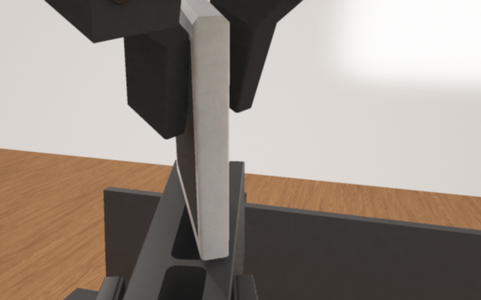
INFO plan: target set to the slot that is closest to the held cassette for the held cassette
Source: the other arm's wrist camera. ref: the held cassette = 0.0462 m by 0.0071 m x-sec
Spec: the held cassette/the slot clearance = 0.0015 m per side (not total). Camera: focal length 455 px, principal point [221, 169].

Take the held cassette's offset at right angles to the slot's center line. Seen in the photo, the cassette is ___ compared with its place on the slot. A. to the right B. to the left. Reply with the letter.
B

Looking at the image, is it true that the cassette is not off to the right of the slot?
Yes

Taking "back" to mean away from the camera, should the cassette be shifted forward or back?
back

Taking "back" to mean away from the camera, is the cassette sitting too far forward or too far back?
too far forward

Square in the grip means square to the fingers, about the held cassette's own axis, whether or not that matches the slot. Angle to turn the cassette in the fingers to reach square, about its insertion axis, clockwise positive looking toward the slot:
-29°

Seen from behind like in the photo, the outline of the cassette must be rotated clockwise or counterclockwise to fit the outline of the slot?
clockwise
